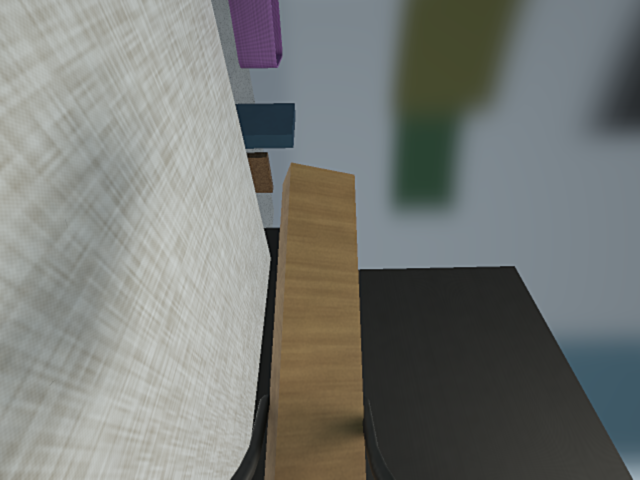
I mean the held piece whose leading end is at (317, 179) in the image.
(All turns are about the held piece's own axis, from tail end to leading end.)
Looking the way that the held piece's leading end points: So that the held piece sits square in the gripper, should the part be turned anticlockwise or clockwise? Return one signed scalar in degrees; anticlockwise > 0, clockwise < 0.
18

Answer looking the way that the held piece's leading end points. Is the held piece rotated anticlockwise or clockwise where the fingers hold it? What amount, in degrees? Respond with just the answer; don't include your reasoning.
18° clockwise

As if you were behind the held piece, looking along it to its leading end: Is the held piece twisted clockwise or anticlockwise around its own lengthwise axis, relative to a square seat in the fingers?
clockwise

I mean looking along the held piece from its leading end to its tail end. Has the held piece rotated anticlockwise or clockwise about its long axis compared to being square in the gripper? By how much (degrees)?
18° anticlockwise

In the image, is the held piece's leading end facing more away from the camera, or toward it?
away
